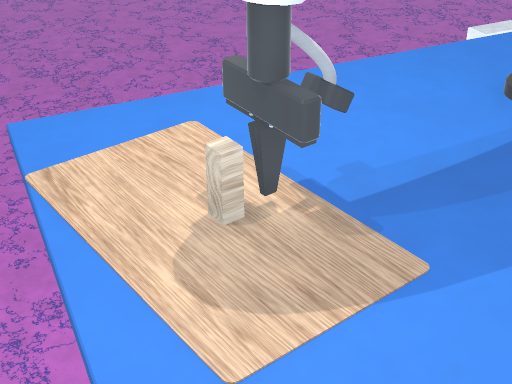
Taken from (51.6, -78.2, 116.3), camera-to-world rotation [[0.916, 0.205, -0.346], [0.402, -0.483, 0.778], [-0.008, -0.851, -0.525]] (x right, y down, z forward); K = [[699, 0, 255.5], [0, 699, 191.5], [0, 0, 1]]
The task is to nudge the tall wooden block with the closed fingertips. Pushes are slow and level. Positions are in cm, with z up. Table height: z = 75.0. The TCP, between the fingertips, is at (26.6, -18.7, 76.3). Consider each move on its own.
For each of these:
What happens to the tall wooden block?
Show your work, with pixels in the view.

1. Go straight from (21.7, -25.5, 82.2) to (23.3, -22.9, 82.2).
Center of mass: (224, 181)
Path: (196, 165) to (222, 156)
The push is 7.2 cm up, and the edge of the base is 1.3 cm past the center of mass.
Tipping takes table friction over about 0.2, and most tables have more.
Answer: It starts to tip over.

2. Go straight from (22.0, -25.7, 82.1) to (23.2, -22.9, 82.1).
Center of mass: (224, 181)
Path: (197, 168) to (221, 157)
The push is 7.1 cm up, and the edge of the base is 1.3 cm past the center of mass.
Tipping takes table friction over about 0.2, and most tables have more.
Answer: It starts to tip over.
